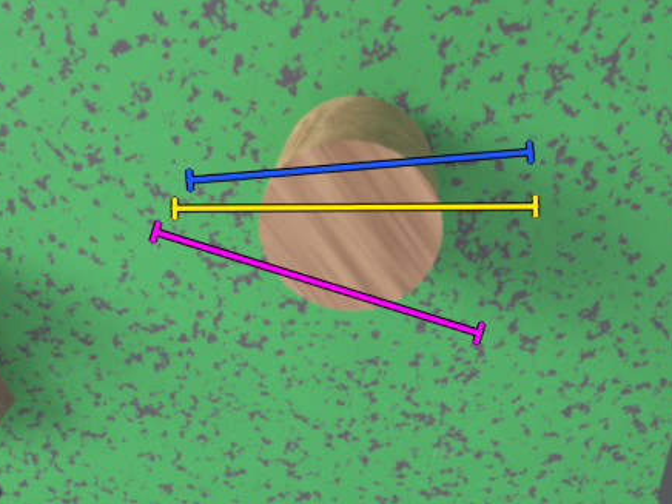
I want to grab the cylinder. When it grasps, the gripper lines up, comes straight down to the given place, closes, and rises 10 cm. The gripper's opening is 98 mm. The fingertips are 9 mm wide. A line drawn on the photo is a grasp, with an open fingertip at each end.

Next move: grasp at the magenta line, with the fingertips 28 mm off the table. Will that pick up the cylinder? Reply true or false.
false
